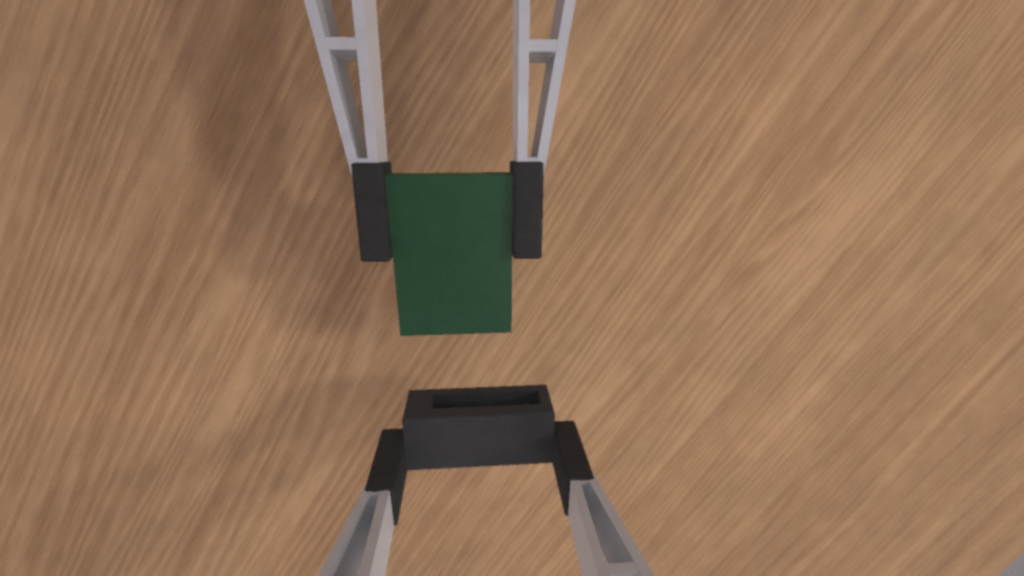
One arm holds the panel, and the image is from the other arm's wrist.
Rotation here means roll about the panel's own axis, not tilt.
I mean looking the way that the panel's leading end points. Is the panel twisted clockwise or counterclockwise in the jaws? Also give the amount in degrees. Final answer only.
0°
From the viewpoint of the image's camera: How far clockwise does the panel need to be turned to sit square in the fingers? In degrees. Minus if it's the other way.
0
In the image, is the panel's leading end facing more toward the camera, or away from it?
away
